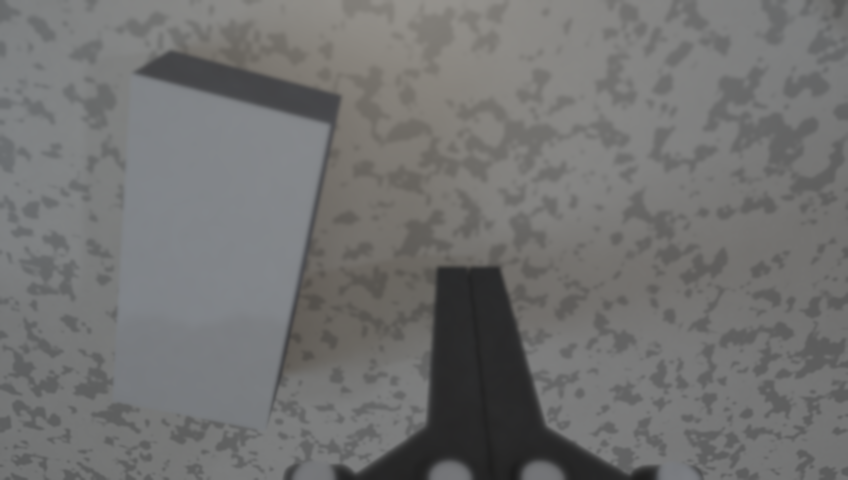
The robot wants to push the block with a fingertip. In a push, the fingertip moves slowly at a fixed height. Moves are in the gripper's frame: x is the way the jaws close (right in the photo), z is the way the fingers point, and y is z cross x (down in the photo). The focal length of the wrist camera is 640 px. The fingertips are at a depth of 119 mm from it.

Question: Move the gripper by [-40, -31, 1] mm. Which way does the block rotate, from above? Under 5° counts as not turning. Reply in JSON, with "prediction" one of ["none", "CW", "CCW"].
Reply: {"prediction": "CCW"}

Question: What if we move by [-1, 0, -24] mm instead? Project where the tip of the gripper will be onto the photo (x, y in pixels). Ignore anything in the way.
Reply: [466, 410]

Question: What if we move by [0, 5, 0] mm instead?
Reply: [465, 332]
